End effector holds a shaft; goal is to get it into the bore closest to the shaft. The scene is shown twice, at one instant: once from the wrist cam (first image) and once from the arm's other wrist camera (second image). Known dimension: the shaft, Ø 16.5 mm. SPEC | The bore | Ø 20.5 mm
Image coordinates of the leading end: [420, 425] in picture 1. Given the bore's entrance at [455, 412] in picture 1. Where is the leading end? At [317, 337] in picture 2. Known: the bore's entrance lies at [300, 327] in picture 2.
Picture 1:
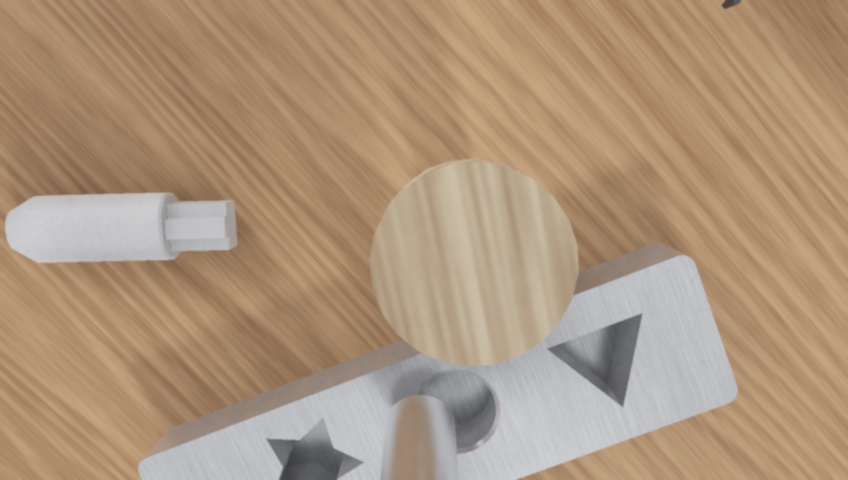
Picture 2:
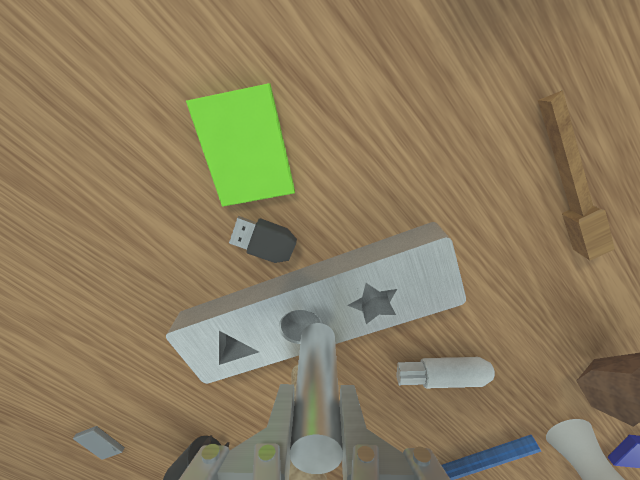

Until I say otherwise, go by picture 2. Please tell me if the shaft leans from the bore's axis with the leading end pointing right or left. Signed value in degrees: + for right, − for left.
1
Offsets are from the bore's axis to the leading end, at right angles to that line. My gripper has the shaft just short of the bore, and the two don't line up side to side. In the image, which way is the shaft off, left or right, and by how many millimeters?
Right, 8.5 mm
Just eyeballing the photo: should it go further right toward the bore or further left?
It should go further left.
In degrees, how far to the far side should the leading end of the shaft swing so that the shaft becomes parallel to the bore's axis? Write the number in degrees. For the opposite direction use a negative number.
-8
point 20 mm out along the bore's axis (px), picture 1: [457, 451]
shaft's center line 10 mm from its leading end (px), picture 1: [419, 451]
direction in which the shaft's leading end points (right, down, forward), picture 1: [0.00, -0.31, 0.95]
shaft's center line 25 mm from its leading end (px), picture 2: [317, 374]
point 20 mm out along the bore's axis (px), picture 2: [299, 358]
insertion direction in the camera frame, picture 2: [-0.01, -0.45, 0.89]
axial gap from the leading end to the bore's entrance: 7.4 mm
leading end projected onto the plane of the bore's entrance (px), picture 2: [317, 327]
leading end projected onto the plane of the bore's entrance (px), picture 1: [420, 411]
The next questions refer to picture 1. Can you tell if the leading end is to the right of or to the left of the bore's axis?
left
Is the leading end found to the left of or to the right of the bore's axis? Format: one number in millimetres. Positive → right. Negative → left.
-8.5
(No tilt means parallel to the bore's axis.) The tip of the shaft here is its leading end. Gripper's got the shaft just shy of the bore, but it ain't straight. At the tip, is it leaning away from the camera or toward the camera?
Toward
